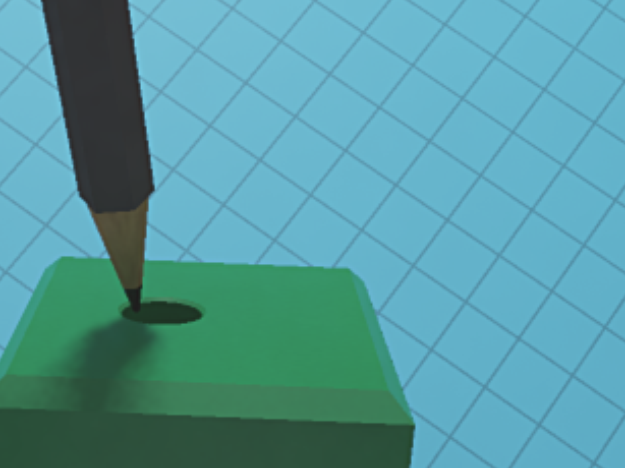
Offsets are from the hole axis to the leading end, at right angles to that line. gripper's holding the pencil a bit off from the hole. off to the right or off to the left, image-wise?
to the left
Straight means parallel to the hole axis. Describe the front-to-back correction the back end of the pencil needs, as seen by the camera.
Leaning away from the camera
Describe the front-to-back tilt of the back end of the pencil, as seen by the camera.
Leaning toward the camera
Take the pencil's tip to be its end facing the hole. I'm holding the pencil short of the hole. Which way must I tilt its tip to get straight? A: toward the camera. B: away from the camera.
A
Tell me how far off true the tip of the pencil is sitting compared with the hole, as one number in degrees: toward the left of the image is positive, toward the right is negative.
-8°
